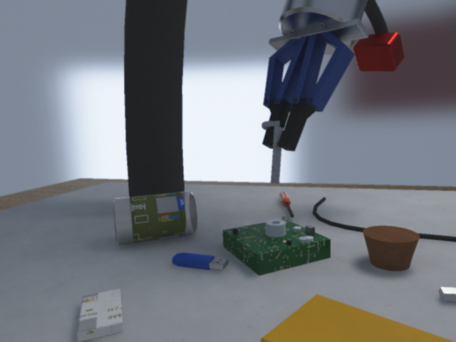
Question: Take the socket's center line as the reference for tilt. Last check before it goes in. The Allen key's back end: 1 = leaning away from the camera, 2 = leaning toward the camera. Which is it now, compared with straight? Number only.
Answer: 1
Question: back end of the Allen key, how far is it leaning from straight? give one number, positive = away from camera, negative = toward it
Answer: +11°
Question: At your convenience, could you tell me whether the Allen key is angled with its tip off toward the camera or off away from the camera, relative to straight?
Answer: Toward
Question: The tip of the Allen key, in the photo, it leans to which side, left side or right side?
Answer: left
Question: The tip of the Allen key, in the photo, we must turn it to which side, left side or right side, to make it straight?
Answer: right
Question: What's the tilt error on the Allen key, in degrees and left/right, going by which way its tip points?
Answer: 5° left
